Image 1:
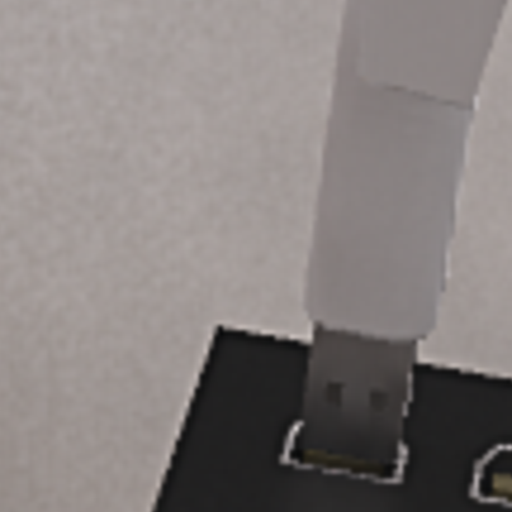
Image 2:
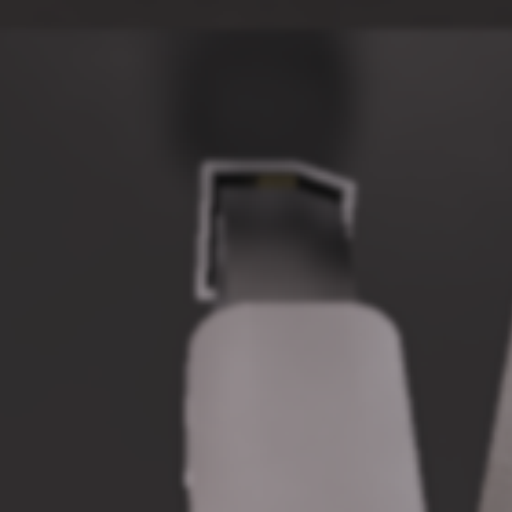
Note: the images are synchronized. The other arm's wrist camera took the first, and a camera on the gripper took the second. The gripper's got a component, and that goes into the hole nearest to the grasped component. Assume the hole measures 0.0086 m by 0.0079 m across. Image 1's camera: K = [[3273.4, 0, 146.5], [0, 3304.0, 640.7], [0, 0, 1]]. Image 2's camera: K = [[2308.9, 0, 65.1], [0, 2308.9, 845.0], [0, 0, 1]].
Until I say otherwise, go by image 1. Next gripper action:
It's lined up and straight, so guide it straight in.
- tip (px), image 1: [352, 435]
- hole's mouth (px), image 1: [347, 445]
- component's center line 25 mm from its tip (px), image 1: [395, 152]
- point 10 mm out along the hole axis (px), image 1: [364, 336]
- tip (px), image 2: [278, 244]
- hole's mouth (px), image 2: [274, 231]
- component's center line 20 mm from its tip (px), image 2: [299, 470]
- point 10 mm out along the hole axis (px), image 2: [284, 338]
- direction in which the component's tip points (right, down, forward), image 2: [0.00, -0.77, 0.63]
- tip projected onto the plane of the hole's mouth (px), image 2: [277, 234]
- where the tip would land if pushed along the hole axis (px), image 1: [350, 445]
